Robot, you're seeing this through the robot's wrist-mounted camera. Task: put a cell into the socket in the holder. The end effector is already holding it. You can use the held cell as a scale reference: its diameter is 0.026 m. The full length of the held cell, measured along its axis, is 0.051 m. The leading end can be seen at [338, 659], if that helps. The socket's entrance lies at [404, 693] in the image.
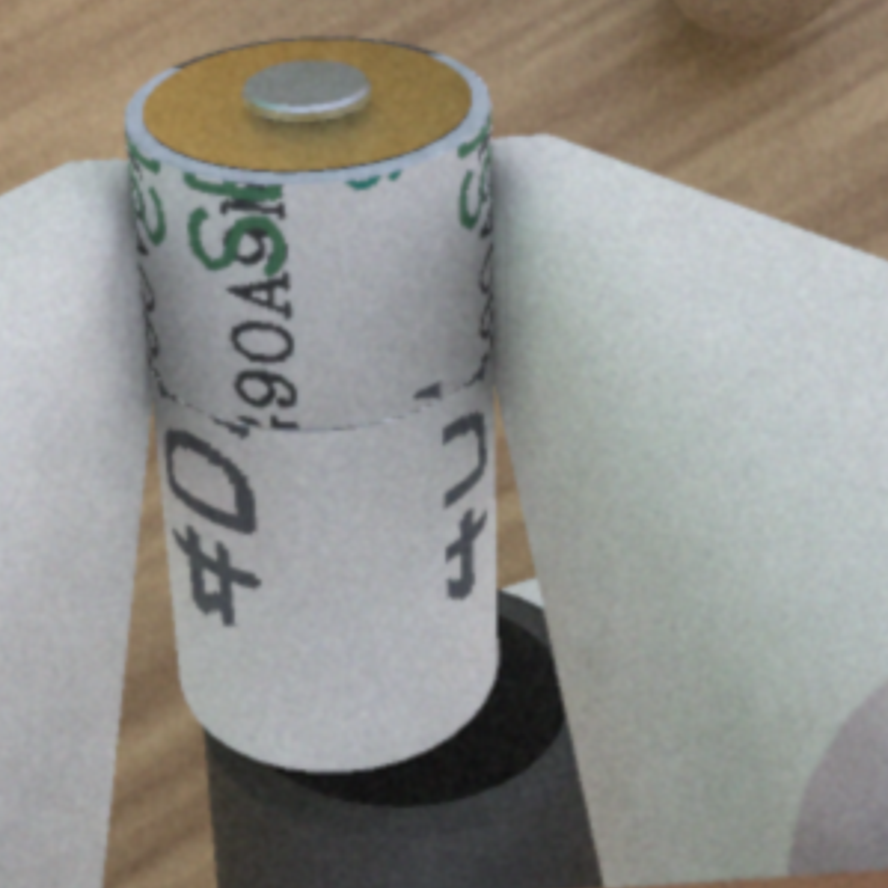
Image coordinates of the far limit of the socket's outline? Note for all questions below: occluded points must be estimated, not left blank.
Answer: [397, 597]
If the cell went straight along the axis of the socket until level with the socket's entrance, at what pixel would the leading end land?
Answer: [340, 694]
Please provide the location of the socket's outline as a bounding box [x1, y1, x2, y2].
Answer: [242, 597, 567, 807]
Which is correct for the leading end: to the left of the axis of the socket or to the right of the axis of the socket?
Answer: left
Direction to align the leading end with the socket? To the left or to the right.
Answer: right
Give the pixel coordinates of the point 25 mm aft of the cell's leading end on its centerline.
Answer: [324, 400]
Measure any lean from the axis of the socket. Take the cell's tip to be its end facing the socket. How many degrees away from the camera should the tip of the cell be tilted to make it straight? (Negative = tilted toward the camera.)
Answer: -4°
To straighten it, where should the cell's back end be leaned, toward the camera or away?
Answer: It should be leaned away from the camera.
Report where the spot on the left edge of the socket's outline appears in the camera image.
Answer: [241, 701]
